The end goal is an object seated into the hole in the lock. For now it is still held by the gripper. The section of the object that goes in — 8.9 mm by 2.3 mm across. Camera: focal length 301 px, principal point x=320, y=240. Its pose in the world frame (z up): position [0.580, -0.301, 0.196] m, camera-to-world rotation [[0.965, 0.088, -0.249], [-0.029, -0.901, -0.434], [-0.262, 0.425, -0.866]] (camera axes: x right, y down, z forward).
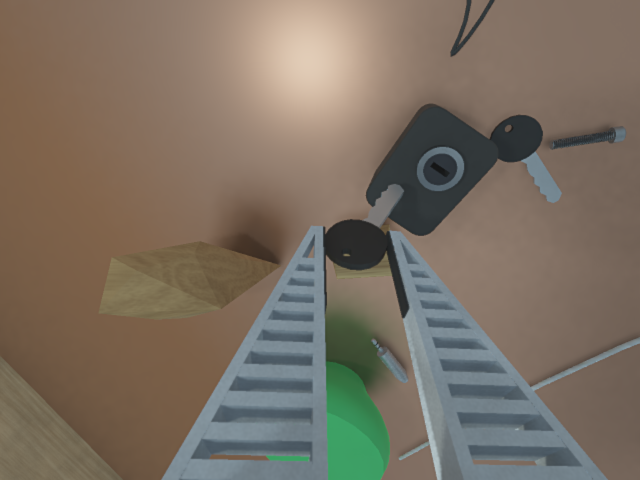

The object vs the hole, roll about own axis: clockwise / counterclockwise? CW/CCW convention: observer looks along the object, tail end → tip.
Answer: counterclockwise
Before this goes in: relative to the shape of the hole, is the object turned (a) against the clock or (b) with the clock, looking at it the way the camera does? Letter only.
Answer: a
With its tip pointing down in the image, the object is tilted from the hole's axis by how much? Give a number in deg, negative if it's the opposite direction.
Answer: -17
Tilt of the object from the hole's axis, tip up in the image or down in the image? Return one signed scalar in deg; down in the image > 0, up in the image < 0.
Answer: -17
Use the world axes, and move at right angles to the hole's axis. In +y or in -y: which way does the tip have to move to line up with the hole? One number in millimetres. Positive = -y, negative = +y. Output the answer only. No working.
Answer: -7.7
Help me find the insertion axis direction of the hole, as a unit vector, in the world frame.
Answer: [0.00, 0.00, -1.00]
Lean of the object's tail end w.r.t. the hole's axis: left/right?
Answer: left
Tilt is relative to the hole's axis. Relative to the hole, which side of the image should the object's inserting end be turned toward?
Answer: Left
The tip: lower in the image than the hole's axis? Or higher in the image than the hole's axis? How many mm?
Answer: 8.2 mm lower
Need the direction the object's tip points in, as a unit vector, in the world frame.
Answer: [0.30, 0.28, -0.91]
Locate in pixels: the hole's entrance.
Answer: x=439, y=169
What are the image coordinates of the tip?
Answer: x=396, y=186
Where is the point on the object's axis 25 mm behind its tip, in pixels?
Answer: x=375, y=216
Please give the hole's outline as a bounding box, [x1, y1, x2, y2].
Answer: [429, 161, 450, 177]
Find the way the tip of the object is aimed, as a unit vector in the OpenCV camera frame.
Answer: [0.52, -0.61, 0.59]
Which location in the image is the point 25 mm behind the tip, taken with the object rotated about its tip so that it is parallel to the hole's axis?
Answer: x=394, y=203
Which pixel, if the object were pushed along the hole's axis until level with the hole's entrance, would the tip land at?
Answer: x=397, y=184
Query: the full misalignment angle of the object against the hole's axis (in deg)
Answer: 24
